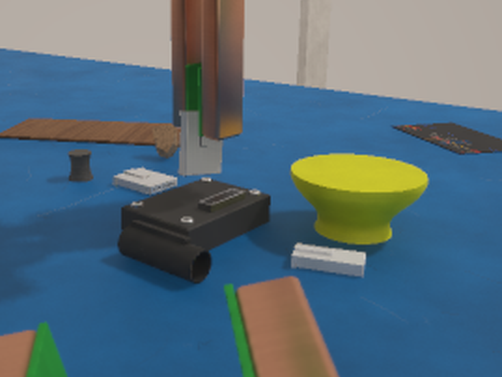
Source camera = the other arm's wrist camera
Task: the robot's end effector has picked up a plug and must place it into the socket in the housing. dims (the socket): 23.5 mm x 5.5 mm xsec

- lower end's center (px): (200, 173)
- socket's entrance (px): (222, 196)
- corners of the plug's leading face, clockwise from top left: (177, 174), (214, 171), (221, 173), (184, 176)
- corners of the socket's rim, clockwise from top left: (201, 201), (232, 189), (241, 191), (210, 204)
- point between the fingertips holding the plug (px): (206, 131)
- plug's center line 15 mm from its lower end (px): (201, 142)
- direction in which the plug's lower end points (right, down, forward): [-0.04, 0.99, 0.15]
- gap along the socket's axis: 8.7 mm
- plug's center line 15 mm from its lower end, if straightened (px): (200, 143)
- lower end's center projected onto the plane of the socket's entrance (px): (199, 190)
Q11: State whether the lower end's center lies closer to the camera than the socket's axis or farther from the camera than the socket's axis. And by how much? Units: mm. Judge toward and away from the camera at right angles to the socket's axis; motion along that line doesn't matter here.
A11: Hard to tell from this view: somewhere between 1.0 mm closer and 11.0 mm farther. A closer look or another angle would help.
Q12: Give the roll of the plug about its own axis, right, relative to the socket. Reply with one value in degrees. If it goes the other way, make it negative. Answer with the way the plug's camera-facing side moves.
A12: -10
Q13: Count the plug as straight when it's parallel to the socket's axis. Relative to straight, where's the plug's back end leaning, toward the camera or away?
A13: It's leaning away from the camera.
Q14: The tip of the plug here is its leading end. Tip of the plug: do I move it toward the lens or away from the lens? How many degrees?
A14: Away from the lens, 8°
